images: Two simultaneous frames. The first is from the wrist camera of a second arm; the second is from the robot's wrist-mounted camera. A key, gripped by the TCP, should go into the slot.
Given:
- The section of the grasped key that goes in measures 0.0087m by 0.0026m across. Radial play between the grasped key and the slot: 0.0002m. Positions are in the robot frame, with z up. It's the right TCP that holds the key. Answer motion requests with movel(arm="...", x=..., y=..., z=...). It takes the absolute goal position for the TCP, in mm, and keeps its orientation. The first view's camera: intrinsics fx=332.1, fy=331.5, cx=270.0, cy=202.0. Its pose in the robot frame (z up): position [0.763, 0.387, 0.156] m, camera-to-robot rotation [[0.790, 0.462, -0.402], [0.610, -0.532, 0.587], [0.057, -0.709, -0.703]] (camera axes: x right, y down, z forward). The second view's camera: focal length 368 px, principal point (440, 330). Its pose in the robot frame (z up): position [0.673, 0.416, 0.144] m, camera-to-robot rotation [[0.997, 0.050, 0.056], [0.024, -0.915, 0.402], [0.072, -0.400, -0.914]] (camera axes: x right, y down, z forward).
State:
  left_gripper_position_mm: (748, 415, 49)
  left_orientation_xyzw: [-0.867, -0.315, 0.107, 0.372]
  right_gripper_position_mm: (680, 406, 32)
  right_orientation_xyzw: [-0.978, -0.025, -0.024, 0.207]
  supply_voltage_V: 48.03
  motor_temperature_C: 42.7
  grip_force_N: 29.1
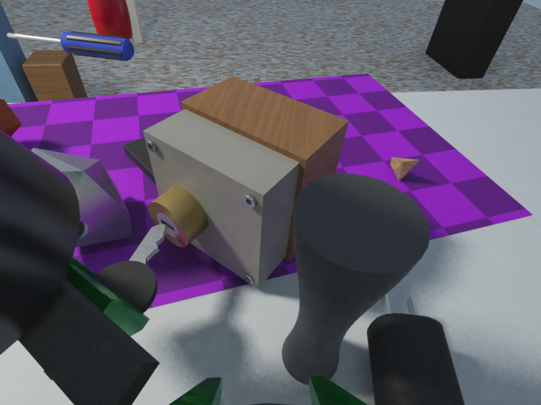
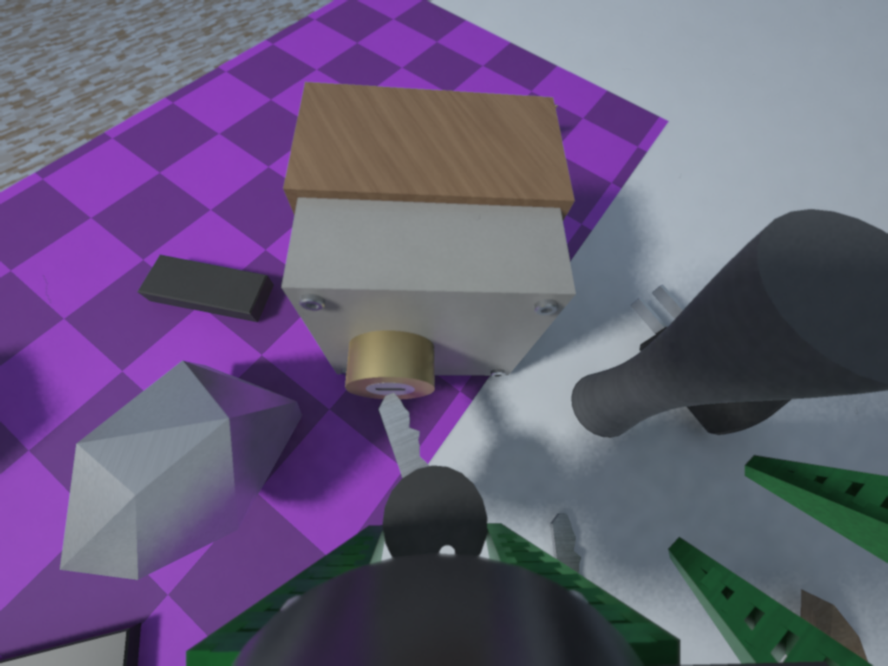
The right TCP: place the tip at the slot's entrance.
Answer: movel(arm="right", x=680, y=408, z=31)

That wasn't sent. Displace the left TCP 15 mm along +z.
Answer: movel(arm="left", x=748, y=415, z=64)
